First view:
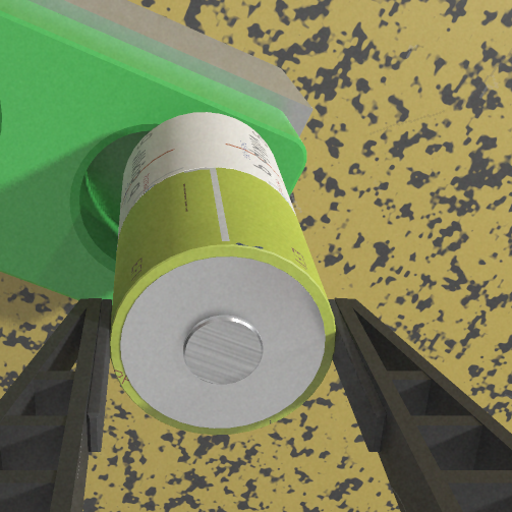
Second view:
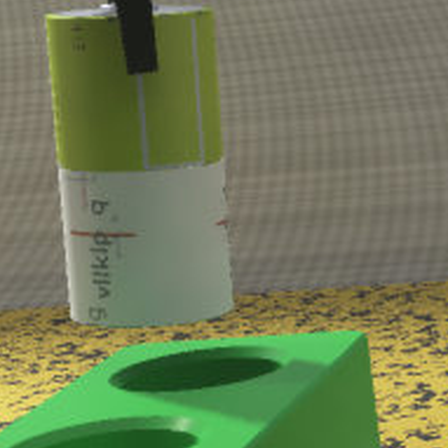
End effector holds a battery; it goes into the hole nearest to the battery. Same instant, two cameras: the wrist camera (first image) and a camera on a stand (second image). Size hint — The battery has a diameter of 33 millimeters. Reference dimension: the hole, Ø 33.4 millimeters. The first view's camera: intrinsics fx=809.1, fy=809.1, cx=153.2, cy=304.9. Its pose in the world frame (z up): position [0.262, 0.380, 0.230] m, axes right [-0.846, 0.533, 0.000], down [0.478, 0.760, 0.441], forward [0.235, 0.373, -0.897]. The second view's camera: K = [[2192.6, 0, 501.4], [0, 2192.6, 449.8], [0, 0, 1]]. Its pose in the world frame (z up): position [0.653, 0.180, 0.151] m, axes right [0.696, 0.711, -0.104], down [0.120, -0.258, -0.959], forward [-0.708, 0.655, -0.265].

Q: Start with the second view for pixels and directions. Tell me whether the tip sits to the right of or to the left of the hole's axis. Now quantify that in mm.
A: 8 mm left

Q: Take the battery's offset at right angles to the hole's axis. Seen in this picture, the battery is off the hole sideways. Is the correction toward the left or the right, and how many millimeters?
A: Toward the right, 8 mm

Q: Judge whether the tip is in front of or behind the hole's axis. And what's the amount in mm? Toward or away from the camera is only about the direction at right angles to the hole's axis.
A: 10 mm behind

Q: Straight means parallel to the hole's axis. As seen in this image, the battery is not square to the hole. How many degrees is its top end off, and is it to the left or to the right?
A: 4 degrees, to the right

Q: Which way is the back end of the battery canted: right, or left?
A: It's canted right.
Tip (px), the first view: (200, 188)
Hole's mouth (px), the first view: (152, 206)
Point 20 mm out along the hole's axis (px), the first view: (152, 238)
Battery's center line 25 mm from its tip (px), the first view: (207, 240)
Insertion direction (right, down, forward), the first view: [0.00, -0.44, 0.90]
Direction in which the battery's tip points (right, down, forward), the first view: [0.00, -0.50, 0.86]
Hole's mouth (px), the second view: (200, 368)
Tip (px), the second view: (152, 313)
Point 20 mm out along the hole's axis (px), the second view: (186, 271)
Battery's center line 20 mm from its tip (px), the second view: (145, 216)
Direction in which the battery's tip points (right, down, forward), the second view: [0.03, 0.97, 0.25]
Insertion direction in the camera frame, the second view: [0.10, 0.96, 0.26]
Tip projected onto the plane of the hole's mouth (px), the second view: (160, 363)
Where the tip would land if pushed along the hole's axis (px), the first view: (198, 173)
